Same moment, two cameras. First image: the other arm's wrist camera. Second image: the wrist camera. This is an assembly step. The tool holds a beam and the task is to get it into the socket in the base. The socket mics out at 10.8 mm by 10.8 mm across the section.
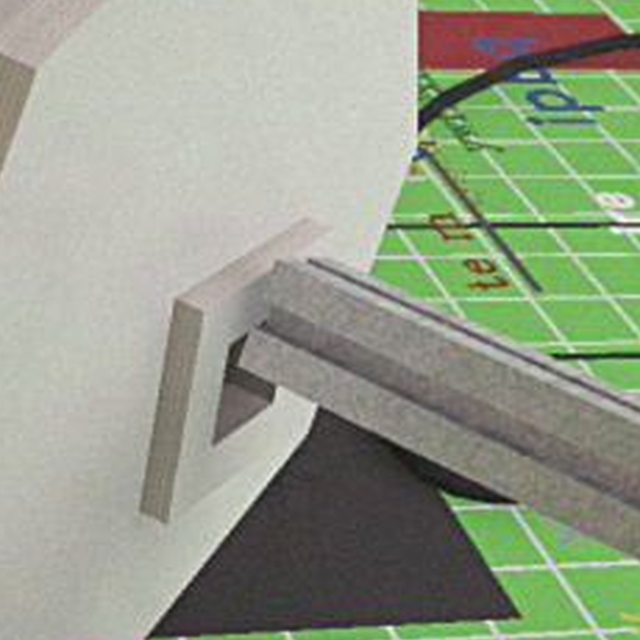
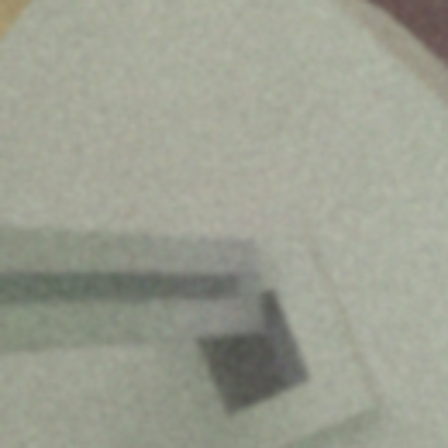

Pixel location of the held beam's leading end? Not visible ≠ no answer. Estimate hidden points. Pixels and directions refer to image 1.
[282, 309]

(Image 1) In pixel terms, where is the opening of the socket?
[252, 375]

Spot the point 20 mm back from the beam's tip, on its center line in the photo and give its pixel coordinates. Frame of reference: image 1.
[483, 404]

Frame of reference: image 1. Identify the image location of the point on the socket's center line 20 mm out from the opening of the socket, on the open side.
[449, 468]

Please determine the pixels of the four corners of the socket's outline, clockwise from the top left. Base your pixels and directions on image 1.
[229, 344], [293, 302], [273, 403], [210, 449]

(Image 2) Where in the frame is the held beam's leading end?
[220, 290]

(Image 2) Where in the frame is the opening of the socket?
[250, 353]

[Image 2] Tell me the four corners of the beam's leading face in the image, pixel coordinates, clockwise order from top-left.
[175, 250], [257, 240], [265, 332], [183, 339]

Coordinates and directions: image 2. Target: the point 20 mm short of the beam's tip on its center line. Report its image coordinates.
[133, 291]

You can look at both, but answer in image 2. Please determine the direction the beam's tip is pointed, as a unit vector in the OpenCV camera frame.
[0.50, -0.08, 0.86]

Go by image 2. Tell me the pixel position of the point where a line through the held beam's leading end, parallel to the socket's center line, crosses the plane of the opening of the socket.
[226, 290]

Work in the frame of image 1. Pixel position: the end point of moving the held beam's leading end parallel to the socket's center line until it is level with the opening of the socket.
[266, 302]

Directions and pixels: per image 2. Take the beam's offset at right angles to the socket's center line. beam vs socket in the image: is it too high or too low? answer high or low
high

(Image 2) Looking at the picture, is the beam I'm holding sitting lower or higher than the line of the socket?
higher

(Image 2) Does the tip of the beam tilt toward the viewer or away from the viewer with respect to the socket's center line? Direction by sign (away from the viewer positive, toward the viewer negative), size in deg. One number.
-0.3

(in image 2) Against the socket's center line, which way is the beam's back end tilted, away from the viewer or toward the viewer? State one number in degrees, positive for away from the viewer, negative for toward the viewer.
0.3

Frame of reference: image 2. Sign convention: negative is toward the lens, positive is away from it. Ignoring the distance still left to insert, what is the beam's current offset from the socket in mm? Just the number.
2.7

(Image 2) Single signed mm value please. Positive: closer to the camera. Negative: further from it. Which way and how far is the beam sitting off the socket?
-2.7

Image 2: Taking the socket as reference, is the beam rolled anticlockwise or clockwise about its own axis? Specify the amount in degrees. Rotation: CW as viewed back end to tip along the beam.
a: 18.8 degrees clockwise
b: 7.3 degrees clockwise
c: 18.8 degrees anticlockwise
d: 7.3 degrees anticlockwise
a
